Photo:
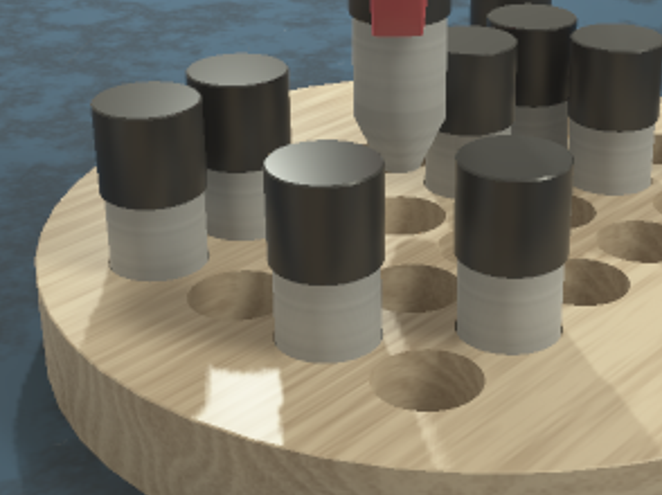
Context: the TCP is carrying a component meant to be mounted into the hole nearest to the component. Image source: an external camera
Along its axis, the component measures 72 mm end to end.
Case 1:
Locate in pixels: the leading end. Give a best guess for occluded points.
(399, 165)
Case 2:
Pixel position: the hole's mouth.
(400, 215)
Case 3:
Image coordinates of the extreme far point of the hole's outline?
(399, 196)
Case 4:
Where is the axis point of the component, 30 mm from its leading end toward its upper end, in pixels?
(399, 67)
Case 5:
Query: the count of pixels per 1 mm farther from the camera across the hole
1.4
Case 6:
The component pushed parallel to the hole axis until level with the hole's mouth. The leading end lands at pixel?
(399, 215)
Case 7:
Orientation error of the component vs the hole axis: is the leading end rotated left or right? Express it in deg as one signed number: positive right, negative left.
0
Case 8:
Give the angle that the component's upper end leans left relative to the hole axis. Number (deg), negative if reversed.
0
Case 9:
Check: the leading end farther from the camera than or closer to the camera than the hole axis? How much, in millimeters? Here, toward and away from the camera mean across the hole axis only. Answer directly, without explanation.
0 mm
